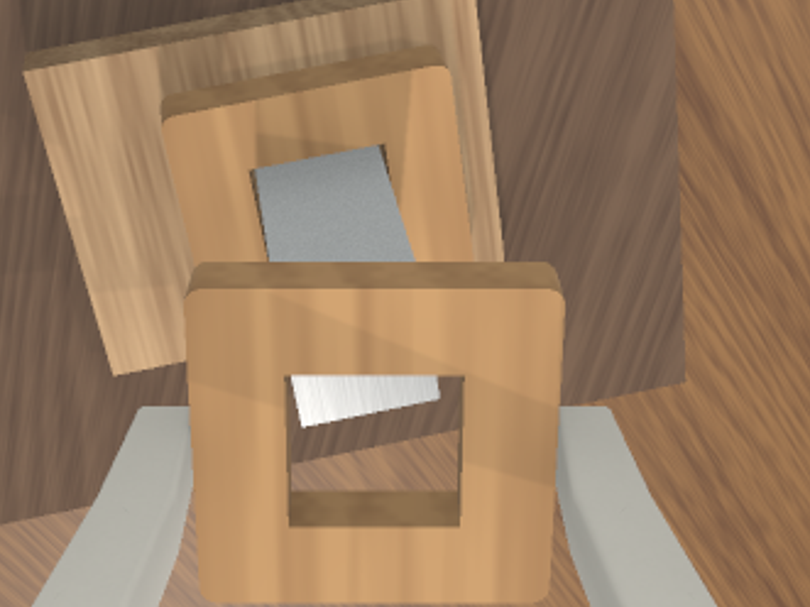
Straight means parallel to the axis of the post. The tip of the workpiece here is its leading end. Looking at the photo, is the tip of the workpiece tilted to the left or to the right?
To the right.
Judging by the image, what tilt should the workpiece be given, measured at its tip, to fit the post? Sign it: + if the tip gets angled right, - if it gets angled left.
-7°
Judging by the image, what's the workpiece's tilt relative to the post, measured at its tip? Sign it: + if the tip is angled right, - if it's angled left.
7°
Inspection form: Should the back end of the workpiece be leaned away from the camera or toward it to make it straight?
The back end should be leaned 9° away from the camera.
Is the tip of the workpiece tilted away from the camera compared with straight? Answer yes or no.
yes
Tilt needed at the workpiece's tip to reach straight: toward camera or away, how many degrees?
Toward, 9°
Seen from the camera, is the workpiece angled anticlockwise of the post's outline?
No
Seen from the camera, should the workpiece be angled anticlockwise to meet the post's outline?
Yes
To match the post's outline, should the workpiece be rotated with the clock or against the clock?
against
